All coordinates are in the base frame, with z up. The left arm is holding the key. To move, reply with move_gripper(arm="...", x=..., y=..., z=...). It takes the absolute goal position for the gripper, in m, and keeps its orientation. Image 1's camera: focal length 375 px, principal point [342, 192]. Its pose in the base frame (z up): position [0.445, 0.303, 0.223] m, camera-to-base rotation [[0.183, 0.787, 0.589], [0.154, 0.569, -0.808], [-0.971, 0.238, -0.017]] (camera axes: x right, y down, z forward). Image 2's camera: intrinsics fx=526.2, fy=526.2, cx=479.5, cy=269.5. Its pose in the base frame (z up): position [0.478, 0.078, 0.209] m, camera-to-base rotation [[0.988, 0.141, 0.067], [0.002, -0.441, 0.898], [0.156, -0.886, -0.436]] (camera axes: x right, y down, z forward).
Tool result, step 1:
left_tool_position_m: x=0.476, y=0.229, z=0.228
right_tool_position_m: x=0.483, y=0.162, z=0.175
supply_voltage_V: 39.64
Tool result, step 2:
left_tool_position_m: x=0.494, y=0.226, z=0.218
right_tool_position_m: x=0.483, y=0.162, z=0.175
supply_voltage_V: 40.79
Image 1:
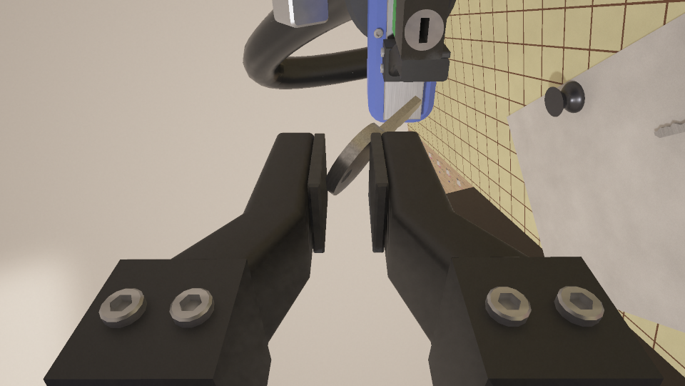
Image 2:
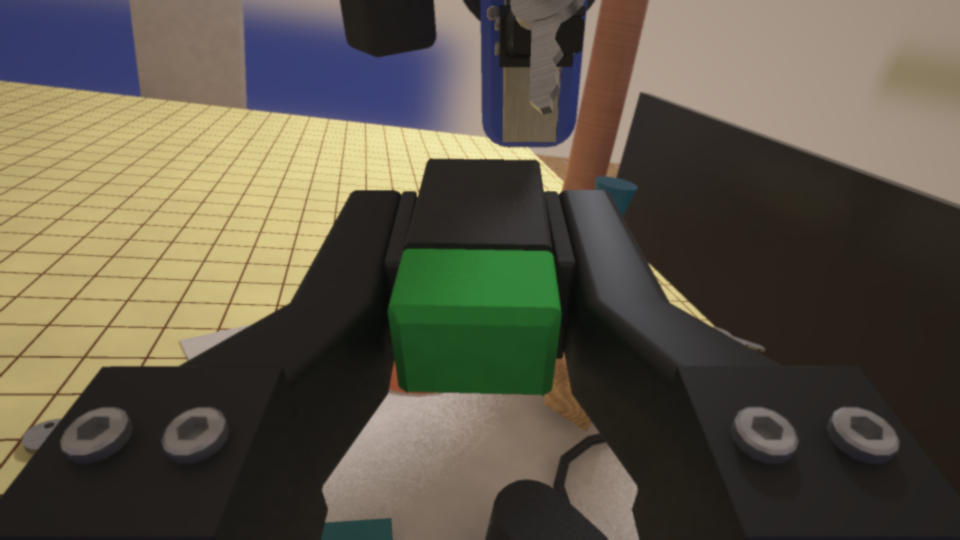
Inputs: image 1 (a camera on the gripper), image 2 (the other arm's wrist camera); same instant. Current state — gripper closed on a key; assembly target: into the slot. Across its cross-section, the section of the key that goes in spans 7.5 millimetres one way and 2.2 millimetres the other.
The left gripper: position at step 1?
x=0.476, y=0.229, z=0.228

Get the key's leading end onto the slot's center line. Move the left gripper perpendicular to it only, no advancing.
move_gripper(arm="left", x=0.482, y=0.227, z=0.211)
